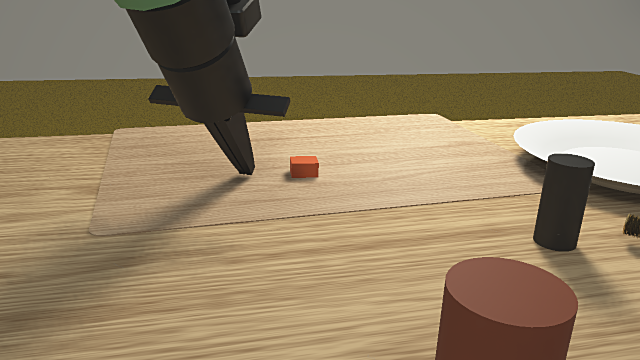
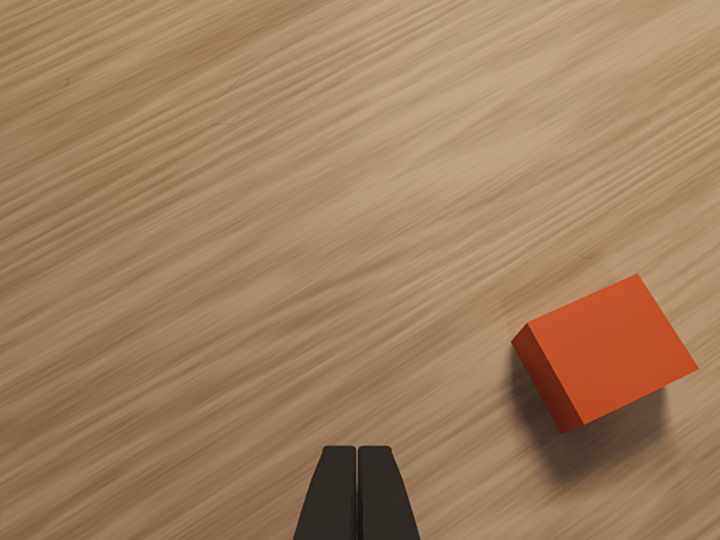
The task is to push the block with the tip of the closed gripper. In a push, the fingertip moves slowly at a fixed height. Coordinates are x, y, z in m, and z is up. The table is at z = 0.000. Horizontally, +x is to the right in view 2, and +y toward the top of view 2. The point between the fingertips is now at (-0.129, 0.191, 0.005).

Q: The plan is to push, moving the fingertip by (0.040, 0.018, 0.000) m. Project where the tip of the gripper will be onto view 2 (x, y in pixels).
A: (554, 376)

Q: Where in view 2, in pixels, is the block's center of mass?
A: (599, 354)

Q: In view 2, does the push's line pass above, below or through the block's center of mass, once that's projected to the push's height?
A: Through it

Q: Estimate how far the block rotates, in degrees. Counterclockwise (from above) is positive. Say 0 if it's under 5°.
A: 0

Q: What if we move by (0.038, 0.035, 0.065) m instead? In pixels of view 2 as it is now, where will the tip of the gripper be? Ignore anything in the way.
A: (677, 128)
